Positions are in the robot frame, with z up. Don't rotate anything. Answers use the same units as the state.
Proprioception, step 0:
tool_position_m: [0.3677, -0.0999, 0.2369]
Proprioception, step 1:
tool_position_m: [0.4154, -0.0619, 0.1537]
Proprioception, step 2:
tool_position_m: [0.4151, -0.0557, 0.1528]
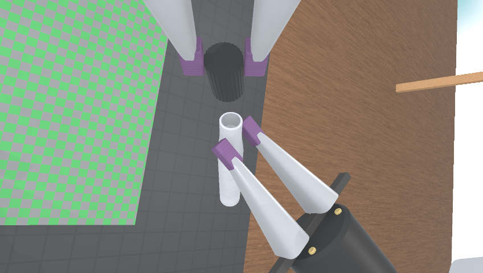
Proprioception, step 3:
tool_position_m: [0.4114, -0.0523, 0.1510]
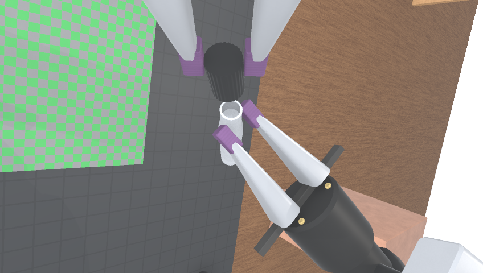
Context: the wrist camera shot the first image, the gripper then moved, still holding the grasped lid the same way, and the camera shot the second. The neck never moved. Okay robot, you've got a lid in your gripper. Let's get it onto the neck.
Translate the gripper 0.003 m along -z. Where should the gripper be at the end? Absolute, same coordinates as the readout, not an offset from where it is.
[0.4114, -0.0523, 0.1480]
